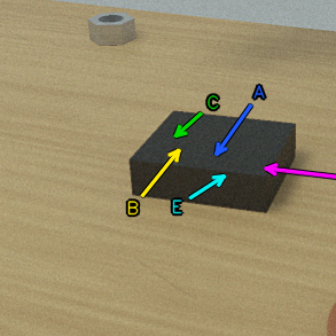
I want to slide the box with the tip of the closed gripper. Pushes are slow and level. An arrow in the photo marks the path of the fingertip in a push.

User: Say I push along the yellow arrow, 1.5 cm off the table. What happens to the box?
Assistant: It slides, and turns clockwise by about 30° (seen from above).
